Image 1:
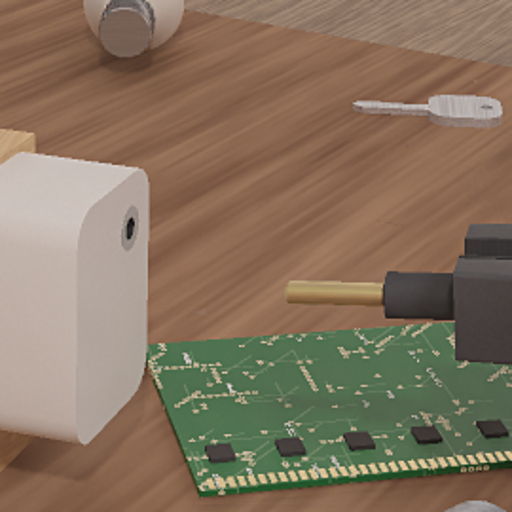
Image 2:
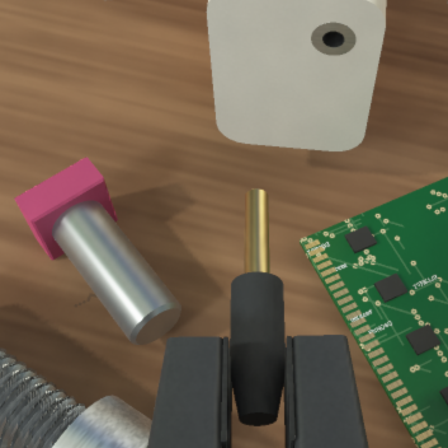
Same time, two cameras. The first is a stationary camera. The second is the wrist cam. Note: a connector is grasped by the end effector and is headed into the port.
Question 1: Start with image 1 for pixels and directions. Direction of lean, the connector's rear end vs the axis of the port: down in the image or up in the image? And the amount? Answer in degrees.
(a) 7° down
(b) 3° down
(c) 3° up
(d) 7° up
d

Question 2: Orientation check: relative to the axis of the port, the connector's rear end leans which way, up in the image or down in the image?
Up

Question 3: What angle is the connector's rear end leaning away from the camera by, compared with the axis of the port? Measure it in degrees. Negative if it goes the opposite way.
4

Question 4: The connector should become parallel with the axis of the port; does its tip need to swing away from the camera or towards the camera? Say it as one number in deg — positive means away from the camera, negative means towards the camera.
4

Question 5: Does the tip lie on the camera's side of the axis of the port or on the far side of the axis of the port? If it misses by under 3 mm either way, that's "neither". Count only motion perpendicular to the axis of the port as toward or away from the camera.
Camera's side

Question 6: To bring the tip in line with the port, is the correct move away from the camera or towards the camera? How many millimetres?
Away, 8.8 mm
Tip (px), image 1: (286, 291)
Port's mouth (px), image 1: (129, 228)
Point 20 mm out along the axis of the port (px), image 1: (232, 243)
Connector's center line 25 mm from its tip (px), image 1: (427, 296)
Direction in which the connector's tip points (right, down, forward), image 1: [-0.99, -0.01, 0.15]
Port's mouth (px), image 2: (333, 39)
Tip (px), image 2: (256, 193)
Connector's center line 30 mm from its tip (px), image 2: (257, 356)
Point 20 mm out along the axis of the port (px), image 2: (327, 122)
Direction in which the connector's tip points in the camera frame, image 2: [-0.03, -0.83, 0.56]
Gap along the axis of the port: 34.1 mm
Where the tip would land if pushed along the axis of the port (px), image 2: (275, 45)
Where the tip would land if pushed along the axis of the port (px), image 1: (106, 264)

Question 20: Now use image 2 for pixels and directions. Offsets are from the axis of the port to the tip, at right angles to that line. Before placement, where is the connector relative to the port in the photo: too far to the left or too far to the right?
It's too far to the left.

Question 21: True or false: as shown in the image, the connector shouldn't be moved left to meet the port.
True
